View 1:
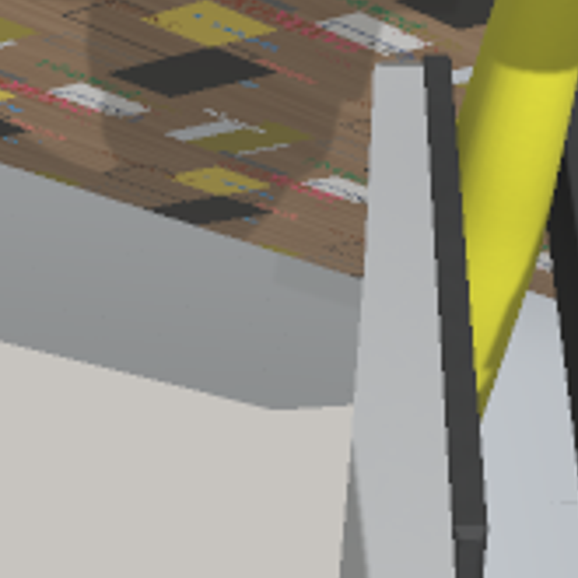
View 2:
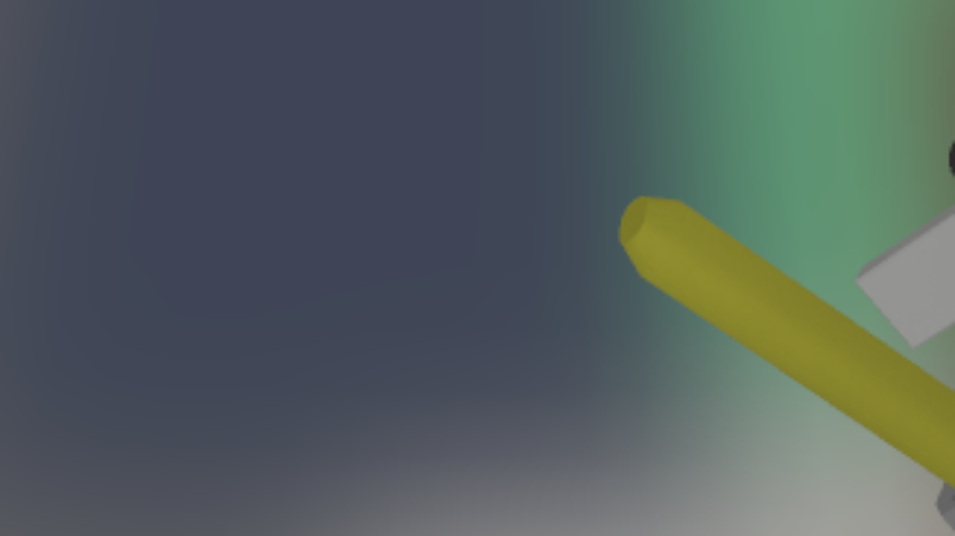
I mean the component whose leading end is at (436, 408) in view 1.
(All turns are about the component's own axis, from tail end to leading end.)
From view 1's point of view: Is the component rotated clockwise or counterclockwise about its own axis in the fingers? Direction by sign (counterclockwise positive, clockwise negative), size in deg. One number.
3
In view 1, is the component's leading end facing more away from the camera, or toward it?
Away
